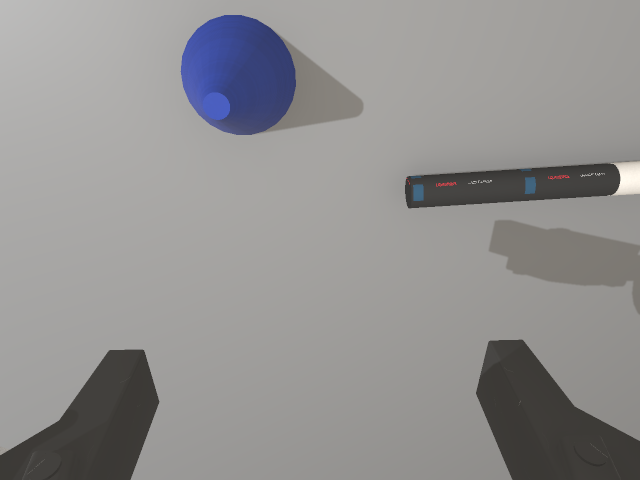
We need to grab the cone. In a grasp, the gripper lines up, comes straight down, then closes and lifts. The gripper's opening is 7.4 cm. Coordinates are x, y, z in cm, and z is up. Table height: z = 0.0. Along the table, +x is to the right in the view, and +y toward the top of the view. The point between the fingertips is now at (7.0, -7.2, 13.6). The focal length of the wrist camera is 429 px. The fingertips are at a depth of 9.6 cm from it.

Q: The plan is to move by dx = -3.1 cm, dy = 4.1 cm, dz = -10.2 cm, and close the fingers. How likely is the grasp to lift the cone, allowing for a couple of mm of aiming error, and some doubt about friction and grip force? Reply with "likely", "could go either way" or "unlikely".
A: likely

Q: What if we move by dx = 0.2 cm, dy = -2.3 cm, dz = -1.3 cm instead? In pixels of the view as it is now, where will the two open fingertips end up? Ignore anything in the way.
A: (191, 398) and (457, 391)
